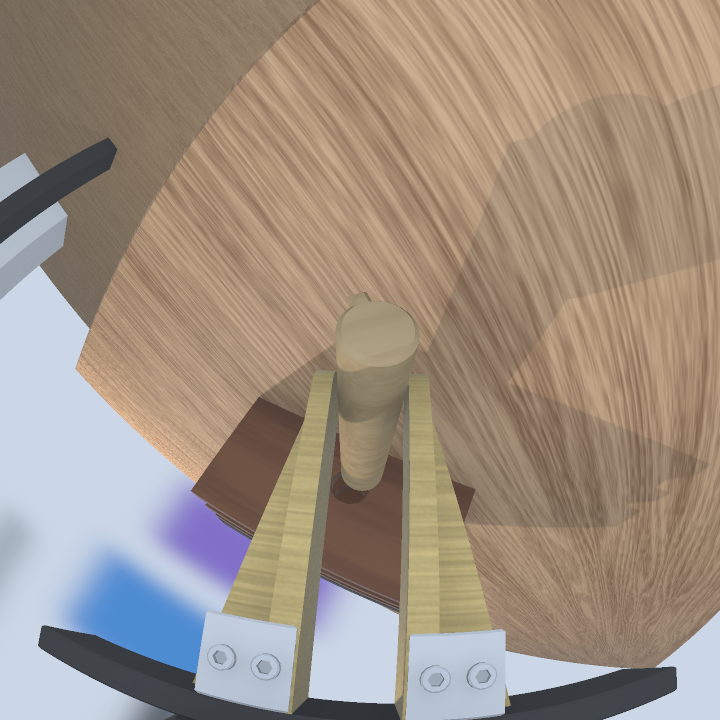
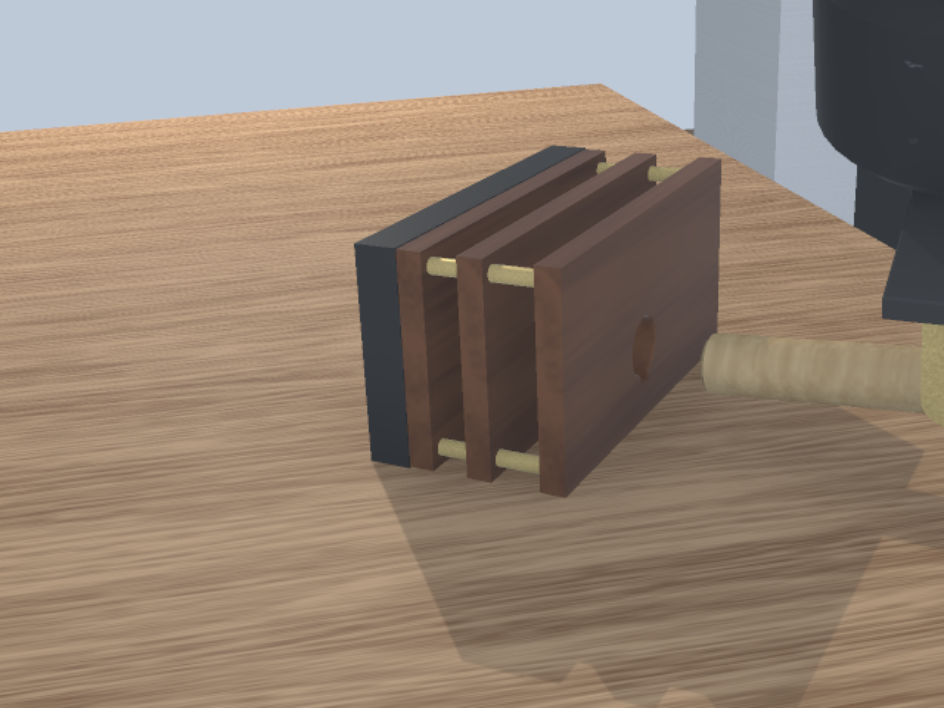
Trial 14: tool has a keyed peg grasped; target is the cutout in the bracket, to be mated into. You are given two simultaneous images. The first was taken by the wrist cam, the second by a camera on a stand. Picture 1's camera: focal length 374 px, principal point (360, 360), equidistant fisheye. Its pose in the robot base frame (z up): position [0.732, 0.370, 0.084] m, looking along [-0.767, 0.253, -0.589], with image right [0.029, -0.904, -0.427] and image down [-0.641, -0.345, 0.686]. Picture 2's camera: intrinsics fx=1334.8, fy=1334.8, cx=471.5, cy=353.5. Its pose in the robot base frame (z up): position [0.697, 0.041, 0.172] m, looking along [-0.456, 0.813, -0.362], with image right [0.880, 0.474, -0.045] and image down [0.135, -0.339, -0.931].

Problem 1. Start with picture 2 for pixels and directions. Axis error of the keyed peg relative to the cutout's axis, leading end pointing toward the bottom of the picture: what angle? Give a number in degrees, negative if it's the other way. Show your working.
Leading end at (710, 363)
50 mm back along its center line: (882, 376)
If it were straight, that would be at (883, 388)
The difference has a component of 11.0 px toward the top of the picture
At about 3.63 px/mm, that's 11.0 / 3.63 = 3.0 mm
Its back end leans asin(3.0 / 50) = 3° that way, so its leading end points toward the bottom of the picture
So: +3

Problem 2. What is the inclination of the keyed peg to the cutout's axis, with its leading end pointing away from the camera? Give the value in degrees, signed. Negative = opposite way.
+4

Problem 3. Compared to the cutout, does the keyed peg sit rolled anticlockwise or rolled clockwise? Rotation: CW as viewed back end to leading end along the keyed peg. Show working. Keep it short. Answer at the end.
Across its leading end, its midline runs from (705, 387) to (715, 339)
Matched to the cutout, that would run from (700, 372) to (719, 354)
So it's rolled about 48° anticlockwise
So: Anticlockwise

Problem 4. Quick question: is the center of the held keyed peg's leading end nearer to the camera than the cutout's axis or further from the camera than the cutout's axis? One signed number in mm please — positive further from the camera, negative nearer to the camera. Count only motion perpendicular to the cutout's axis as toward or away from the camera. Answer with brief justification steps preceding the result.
Picture 2: leading end at (710, 363), cutout at (644, 346)
Picture 1: leading end at (361, 471), cutout at (350, 485)
Let g be the gap along the axis, d the offset away from picture 2's camera, and s the offset downward in picture 2
s ≈ 2.2 mm
In picture 2 it looks 19.8 mm out along the axis: 0.94 g + 0.34 d = 19.8
In picture 1 it looks 4.9 mm across the axis (right is positive): -0.68 d + 0.74 s = 4.9
Solving: g = 22.8 mm, d = -4.8 mm
So: -4.8
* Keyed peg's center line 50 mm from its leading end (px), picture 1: (367, 424)
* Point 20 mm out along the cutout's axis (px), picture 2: (707, 355)
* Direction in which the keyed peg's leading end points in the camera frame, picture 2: [-0.85, -0.07, 0.52]
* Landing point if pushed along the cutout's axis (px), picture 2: (637, 352)
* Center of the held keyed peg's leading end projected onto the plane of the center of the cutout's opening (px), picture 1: (360, 489)

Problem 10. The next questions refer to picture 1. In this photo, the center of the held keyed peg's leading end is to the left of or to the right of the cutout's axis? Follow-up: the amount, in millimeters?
Right, 4.9 mm

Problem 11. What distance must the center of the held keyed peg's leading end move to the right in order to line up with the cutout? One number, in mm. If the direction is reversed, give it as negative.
-4.9
